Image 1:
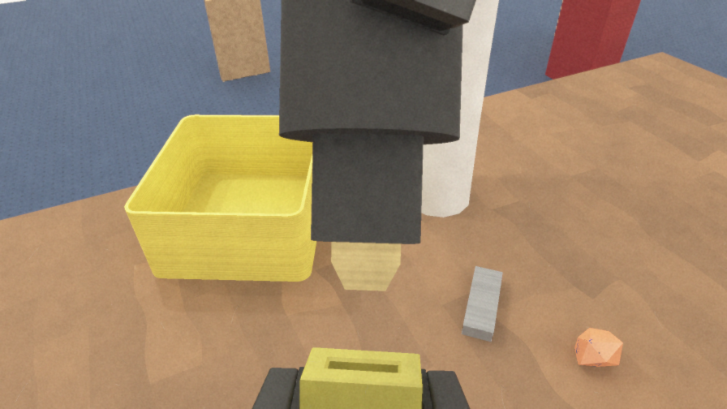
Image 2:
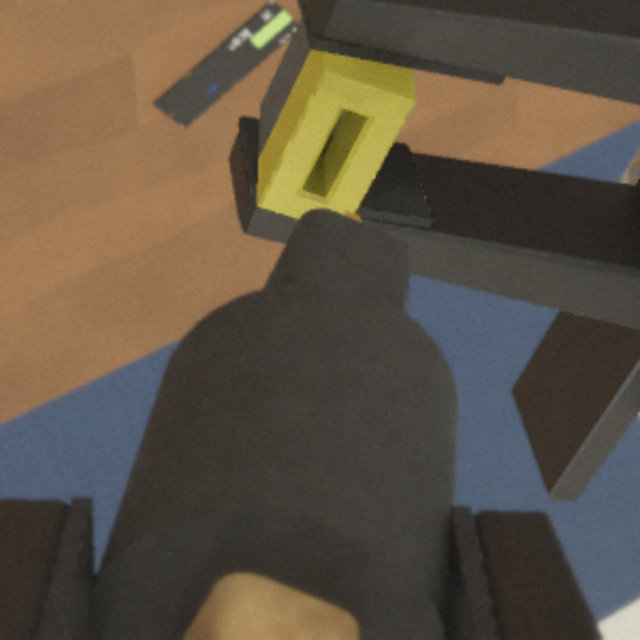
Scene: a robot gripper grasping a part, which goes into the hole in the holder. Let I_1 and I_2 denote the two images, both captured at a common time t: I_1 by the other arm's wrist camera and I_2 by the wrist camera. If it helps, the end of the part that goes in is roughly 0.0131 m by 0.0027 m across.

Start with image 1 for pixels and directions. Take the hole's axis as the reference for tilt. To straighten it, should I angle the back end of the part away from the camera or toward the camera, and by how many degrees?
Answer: Toward the camera, 8.9 degrees

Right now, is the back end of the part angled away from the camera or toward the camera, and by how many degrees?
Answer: Away from the camera, 8.9 degrees

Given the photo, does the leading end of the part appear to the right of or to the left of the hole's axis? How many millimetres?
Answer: 0.0 mm

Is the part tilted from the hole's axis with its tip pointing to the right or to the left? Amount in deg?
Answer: 0.3° right
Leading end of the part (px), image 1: [365, 289]
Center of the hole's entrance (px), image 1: [363, 364]
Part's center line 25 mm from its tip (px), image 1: [368, 158]
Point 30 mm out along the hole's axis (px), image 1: [367, 215]
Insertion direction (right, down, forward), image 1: [-0.03, 0.98, 0.18]
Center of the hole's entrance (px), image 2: [334, 157]
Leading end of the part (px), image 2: [338, 236]
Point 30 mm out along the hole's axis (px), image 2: [342, 323]
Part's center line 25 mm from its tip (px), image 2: [309, 387]
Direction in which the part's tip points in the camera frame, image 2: [0.16, -0.51, 0.84]
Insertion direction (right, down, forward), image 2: [0.01, -0.56, 0.83]
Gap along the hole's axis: 15.6 mm
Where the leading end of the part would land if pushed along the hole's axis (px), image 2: [334, 156]
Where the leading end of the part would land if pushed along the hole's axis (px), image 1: [363, 364]
